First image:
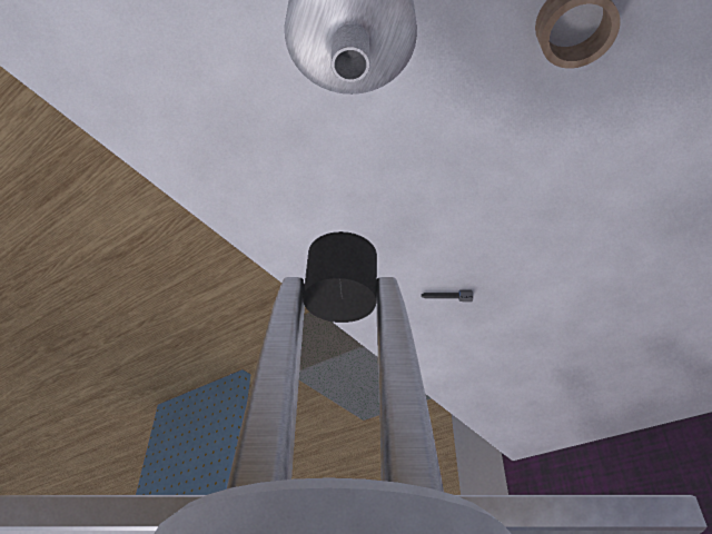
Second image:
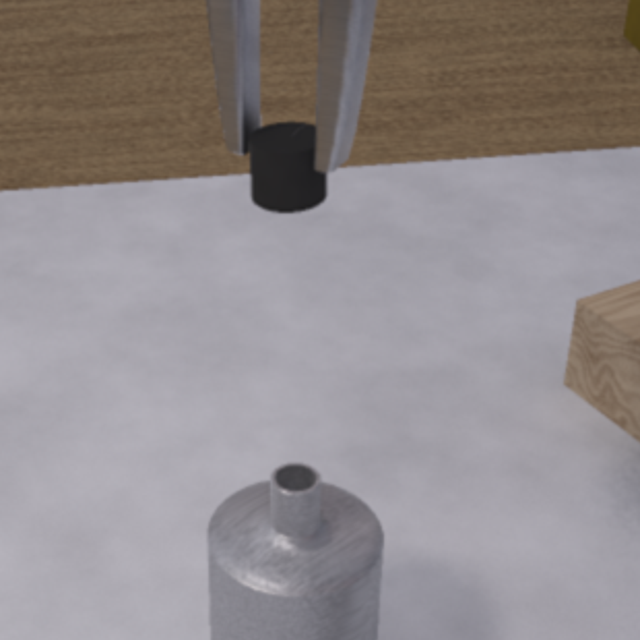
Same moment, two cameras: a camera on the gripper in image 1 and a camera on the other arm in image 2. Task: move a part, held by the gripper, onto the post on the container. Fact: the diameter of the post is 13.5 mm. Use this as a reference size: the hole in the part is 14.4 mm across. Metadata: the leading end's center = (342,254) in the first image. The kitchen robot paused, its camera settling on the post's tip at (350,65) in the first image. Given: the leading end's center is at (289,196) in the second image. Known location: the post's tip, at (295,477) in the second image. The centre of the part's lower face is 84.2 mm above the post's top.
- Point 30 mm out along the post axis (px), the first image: (349,116)
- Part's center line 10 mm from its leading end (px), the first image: (340,285)
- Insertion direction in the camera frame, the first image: [0.00, -0.76, 0.65]
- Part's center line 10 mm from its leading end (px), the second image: (288,156)
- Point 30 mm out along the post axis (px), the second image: (297,385)
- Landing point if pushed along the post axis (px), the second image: (285,482)
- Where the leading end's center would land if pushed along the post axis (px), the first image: (346,73)
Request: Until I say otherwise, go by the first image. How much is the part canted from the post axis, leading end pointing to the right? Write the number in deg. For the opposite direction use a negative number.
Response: 2
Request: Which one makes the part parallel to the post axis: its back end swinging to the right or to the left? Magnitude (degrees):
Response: Right, 2 degrees
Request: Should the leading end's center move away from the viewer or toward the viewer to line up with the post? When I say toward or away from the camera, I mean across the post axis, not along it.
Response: Toward
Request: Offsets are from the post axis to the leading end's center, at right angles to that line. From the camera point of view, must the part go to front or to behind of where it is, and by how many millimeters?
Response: To front, 3.0 mm
